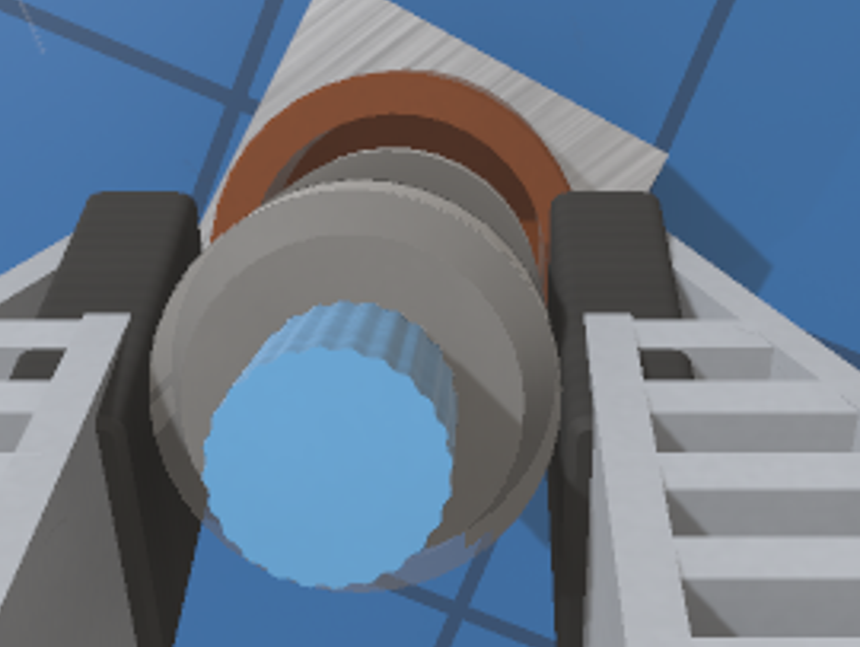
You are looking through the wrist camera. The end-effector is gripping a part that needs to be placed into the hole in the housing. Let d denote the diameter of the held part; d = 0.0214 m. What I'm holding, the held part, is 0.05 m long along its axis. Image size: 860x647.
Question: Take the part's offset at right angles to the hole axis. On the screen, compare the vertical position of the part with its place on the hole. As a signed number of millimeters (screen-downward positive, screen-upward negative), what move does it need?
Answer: -0.9 mm
